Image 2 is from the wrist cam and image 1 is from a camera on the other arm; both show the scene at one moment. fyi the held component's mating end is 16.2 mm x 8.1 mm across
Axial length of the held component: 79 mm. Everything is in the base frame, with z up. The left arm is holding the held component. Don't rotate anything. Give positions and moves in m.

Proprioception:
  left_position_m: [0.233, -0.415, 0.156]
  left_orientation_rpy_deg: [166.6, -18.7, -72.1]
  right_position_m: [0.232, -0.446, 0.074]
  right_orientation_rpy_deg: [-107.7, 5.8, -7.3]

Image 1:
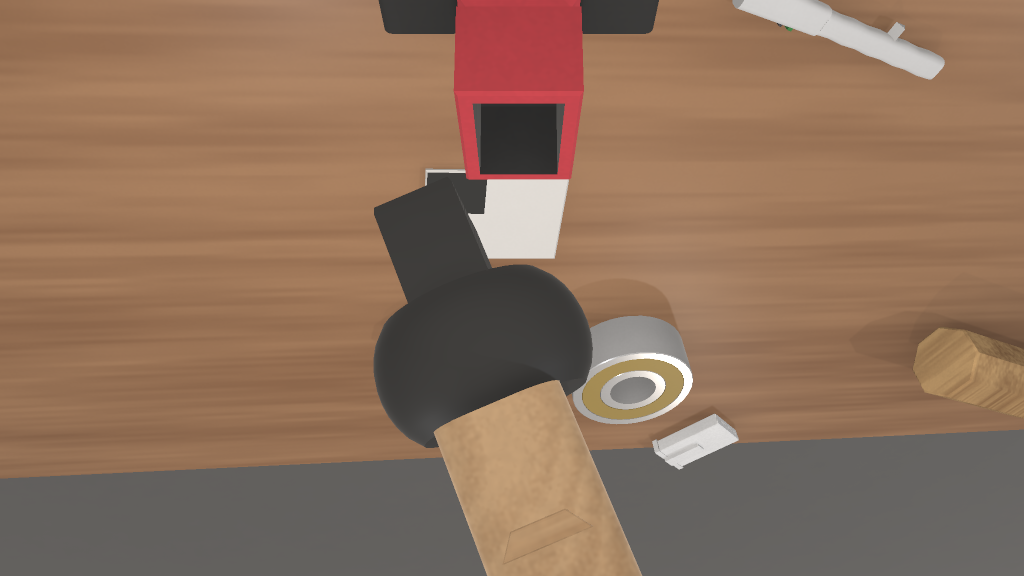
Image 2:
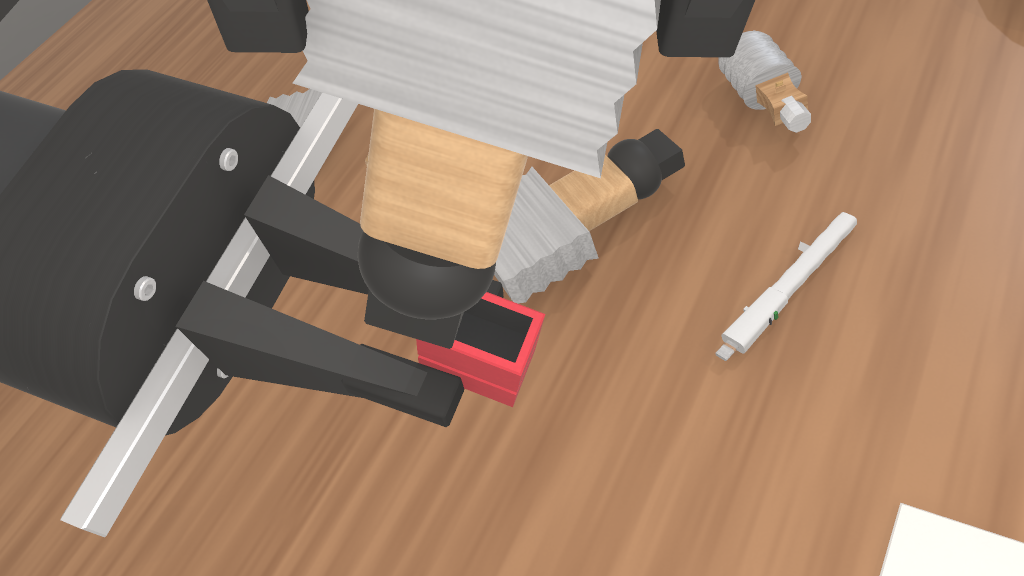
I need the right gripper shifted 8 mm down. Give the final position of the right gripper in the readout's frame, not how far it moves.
[0.232, -0.446, 0.066]
